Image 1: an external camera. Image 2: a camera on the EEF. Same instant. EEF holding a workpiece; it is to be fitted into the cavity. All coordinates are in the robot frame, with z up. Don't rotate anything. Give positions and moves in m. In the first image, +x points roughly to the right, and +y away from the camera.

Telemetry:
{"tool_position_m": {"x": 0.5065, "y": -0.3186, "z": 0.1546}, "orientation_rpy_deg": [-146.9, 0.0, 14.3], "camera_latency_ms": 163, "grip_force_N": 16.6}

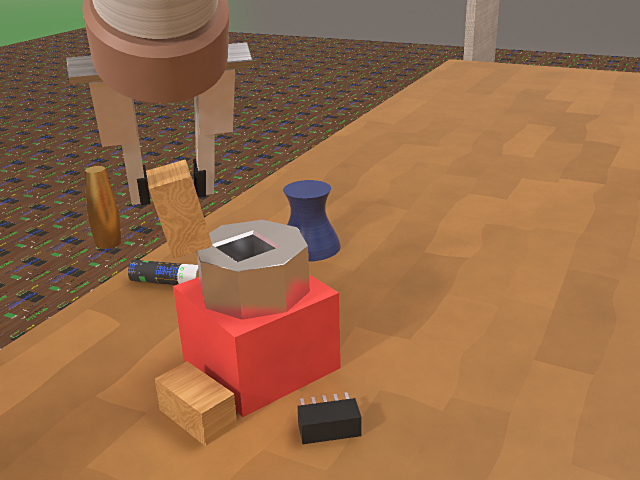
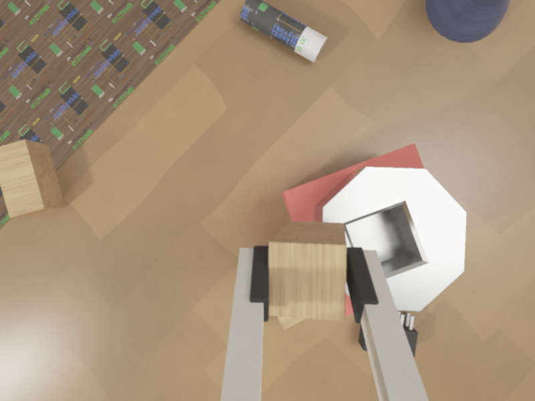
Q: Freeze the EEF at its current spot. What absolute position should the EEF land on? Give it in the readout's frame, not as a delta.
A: {"x": 0.5065, "y": -0.3186, "z": 0.1546}
